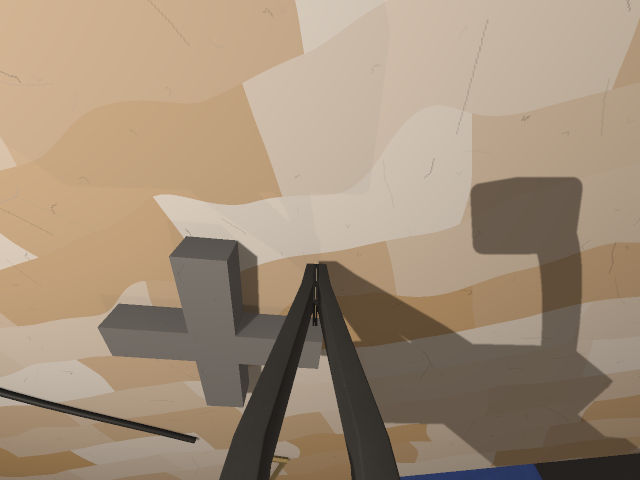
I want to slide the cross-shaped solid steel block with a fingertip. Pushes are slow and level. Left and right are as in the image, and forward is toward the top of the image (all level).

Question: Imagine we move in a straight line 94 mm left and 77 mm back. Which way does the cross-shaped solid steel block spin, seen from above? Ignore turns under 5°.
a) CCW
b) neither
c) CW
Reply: b
